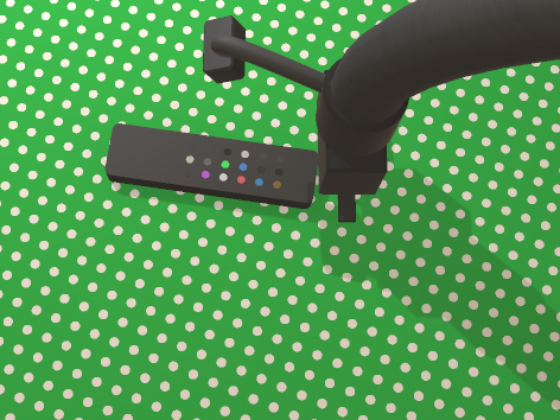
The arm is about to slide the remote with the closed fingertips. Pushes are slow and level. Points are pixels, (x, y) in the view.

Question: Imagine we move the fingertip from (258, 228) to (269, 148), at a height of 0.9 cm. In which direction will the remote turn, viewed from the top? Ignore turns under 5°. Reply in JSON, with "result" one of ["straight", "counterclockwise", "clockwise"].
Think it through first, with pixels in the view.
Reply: In the view, it goes mostly up.
The center of mass is at (212, 166).
The push's line passes right of the center of mass.
Pushing up, right of the center of mass, turns it counterclockwise.
Answer: {"result": "counterclockwise"}
